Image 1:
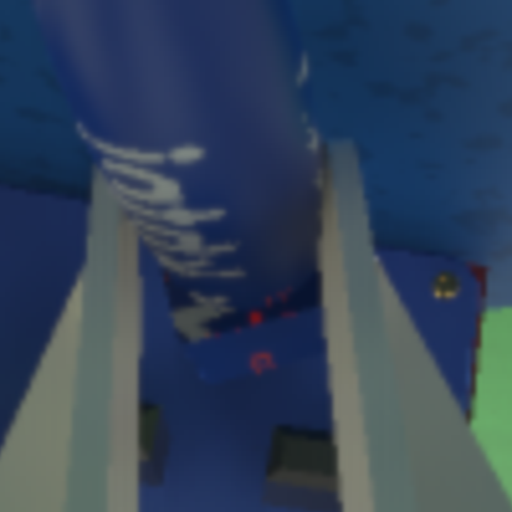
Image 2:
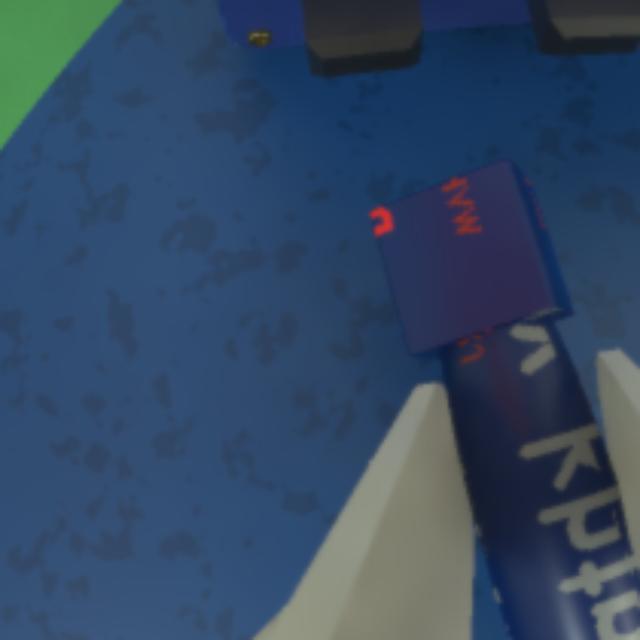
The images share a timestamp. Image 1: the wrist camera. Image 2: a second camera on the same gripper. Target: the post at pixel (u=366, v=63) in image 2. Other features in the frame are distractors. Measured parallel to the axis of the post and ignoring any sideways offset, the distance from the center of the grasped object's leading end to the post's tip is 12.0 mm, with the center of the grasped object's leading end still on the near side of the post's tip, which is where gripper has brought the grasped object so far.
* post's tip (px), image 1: [322, 457]
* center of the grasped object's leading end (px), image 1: [268, 314]
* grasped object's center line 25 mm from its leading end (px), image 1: [243, 242]
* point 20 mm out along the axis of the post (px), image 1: [333, 430]
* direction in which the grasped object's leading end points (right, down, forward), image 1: [0.11, 0.55, 0.83]
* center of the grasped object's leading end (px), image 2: [453, 196]
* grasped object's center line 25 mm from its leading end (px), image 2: [511, 389]
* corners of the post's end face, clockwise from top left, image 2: [321, 59], [410, 49], [409, 68], [324, 78]
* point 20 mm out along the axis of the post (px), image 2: [387, 229]
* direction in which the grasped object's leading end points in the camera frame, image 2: [-0.28, -0.95, 0.13]
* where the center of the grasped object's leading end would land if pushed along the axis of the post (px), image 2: [439, 111]
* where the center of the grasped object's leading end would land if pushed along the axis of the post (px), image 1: [266, 339]
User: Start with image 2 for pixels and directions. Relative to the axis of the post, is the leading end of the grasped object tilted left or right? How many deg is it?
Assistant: left, 7°
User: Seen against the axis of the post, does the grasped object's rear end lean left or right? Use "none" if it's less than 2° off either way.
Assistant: right
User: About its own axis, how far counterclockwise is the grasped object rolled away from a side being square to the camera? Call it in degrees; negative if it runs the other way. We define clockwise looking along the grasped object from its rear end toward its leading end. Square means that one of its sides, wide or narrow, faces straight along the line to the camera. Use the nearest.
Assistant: 13
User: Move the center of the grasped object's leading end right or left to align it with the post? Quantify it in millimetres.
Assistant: left, 8 mm
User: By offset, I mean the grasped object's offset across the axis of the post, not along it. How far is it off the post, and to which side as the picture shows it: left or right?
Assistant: 8 mm to the right
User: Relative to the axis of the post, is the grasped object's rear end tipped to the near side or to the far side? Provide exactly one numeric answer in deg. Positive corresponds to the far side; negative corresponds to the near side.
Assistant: 1
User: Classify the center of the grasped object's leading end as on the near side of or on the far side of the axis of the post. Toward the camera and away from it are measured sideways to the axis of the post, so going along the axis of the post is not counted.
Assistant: far side
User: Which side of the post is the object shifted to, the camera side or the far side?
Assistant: The far side, 15 mm.
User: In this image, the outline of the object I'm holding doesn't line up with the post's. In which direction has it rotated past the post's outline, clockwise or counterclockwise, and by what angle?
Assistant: Counterclockwise, 24°.
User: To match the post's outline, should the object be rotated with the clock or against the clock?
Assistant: with
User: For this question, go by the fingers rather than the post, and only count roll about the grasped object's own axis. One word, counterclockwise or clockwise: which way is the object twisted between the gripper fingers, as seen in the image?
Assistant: counterclockwise
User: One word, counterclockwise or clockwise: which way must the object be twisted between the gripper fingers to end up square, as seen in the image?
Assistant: clockwise
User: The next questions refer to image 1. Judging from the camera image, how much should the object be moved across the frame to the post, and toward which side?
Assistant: 7 mm toward the right
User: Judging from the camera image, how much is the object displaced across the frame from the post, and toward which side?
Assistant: 7 mm toward the left
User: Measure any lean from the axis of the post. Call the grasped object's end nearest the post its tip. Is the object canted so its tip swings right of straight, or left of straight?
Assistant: Right
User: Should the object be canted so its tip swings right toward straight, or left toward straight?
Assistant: Left
